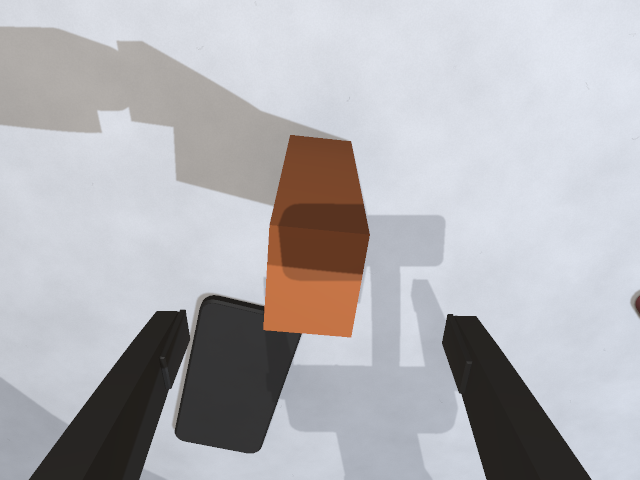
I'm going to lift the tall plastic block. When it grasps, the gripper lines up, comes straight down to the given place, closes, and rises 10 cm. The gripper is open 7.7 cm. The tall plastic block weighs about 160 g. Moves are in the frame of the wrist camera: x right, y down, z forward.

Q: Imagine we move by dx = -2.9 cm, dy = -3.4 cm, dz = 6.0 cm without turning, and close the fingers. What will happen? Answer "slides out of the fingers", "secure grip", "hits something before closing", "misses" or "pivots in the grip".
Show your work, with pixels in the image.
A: Open fingertips: (162, 219) and (338, 222)
Their height above the table: 7.2 cm
Way in: a finger hits the tall plastic block at (342, 283).
Answer: hits something before closing
